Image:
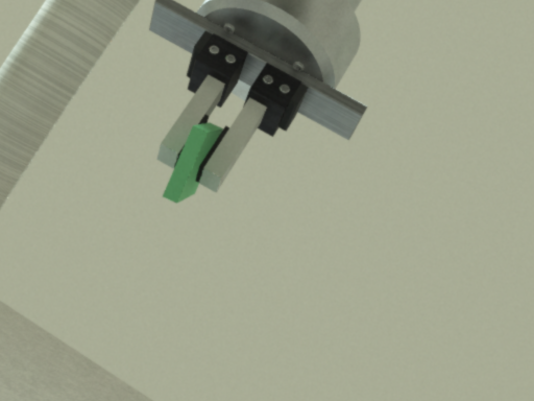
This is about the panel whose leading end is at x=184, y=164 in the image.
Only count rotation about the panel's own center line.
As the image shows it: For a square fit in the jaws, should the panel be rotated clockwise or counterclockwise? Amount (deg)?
Clockwise, 5°

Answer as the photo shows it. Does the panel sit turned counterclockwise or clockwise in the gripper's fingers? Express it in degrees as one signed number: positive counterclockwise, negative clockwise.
5

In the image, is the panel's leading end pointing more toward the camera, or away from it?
Toward

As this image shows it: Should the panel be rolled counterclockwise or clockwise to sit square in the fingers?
Clockwise
